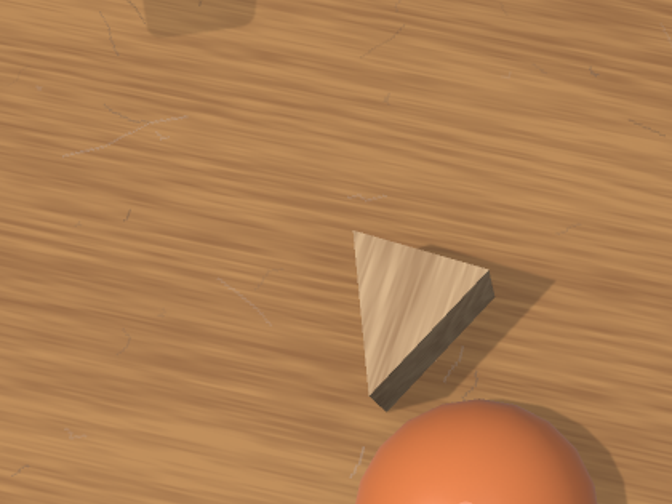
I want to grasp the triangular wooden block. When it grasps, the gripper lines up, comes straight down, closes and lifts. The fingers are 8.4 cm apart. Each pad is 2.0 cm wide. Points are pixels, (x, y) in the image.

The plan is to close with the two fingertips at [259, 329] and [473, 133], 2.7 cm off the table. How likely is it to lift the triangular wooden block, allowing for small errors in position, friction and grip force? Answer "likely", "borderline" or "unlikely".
borderline
